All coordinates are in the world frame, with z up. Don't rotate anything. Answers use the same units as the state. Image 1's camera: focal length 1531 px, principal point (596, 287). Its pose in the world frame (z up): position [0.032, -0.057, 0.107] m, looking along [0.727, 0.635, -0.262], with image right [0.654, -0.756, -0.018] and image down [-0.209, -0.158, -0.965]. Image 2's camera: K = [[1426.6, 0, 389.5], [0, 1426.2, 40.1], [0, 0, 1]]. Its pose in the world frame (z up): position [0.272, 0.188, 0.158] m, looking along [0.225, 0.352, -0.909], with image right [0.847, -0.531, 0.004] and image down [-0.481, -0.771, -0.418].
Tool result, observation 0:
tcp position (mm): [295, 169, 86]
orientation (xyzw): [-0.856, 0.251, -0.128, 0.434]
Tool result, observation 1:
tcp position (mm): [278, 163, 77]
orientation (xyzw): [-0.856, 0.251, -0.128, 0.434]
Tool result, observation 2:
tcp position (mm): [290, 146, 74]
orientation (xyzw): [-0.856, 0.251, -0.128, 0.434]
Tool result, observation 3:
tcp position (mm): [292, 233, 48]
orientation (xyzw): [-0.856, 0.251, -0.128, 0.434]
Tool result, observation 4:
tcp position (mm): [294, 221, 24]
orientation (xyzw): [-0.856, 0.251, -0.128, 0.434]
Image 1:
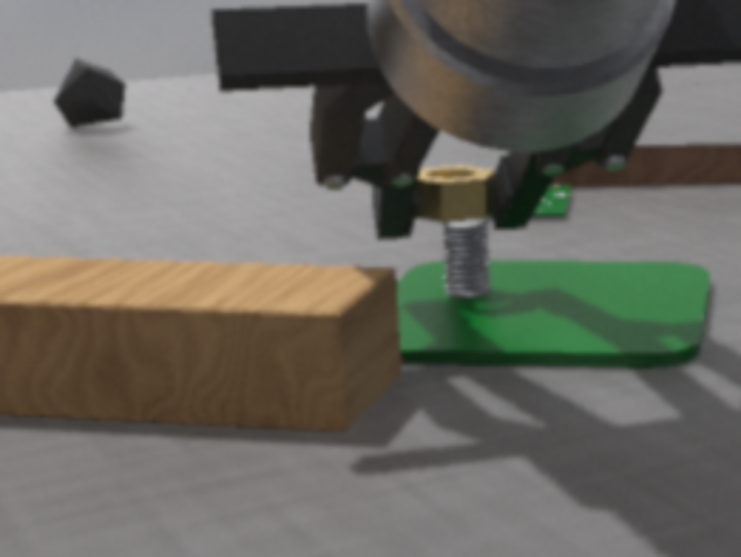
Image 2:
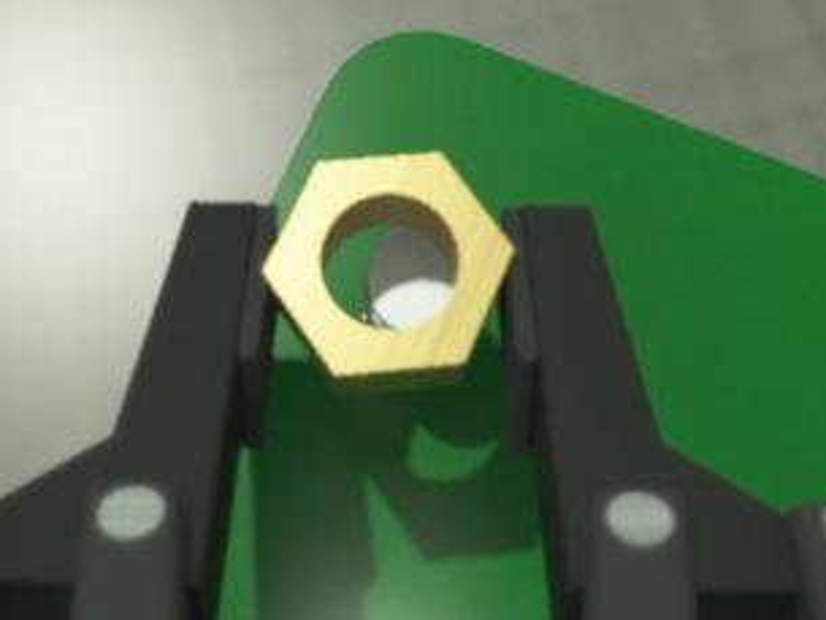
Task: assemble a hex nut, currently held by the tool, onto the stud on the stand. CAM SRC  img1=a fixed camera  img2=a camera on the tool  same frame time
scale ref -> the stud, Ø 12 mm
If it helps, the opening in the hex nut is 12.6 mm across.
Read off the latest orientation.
[-0.856, 0.251, -0.128, 0.434]
